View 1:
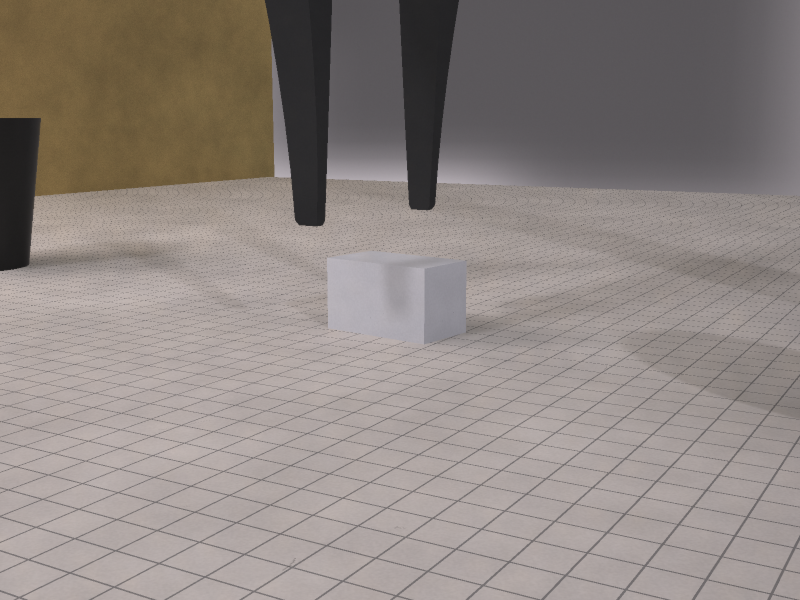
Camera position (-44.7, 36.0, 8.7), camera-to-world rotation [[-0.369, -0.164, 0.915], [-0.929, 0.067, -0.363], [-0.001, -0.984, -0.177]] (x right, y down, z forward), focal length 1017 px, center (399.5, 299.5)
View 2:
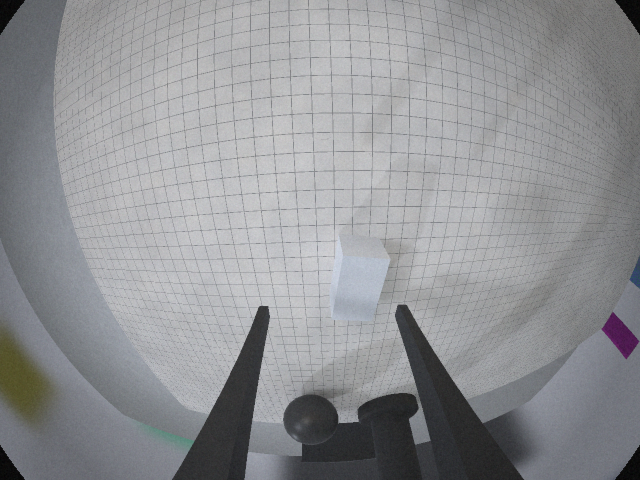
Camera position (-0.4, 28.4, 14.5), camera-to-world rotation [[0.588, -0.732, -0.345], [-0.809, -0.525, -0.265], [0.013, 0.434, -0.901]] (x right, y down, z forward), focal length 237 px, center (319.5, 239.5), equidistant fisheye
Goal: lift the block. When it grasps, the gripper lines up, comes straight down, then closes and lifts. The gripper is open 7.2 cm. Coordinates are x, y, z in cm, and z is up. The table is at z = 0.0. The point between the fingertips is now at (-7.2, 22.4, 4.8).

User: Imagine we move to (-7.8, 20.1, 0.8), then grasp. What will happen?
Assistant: It's held firmly, and lifts cleanly.

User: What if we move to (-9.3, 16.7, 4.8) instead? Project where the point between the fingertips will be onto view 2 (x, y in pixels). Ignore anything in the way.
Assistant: (378, 360)

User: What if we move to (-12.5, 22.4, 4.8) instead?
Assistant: (285, 357)

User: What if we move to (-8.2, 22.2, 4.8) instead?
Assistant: (326, 323)

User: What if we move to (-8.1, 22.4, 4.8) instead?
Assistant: (323, 321)

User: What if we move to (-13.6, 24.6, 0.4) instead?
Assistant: (260, 308)

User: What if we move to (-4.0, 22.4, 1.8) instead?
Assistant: (363, 244)

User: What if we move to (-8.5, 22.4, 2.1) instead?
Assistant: (319, 296)

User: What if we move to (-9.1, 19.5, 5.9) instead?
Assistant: (352, 360)
